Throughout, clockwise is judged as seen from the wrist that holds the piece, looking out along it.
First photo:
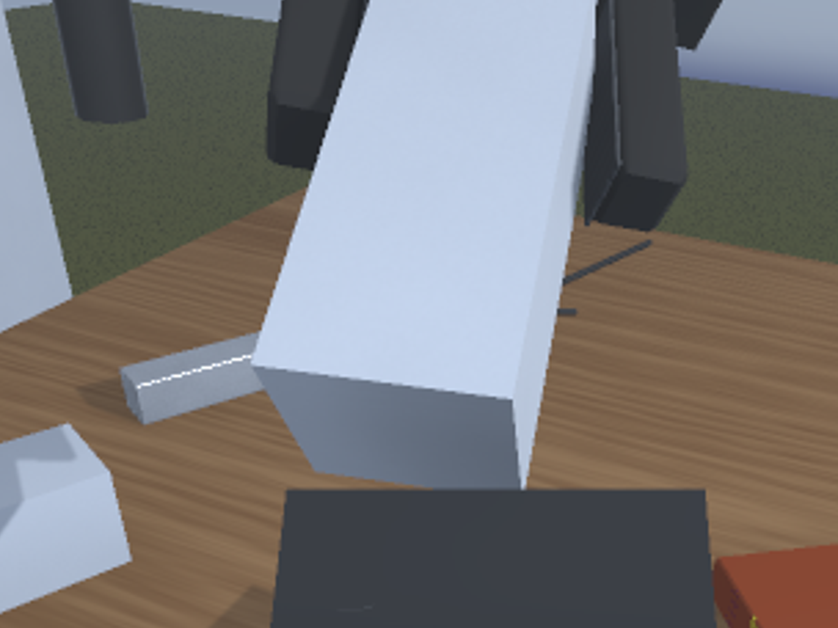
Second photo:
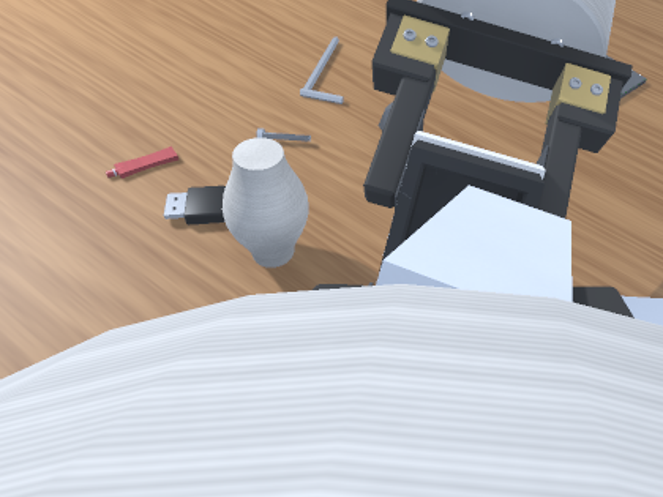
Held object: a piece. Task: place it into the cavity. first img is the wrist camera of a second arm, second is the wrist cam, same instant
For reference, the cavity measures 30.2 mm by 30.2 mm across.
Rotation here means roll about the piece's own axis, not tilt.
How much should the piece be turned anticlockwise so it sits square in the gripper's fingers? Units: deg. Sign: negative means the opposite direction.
18
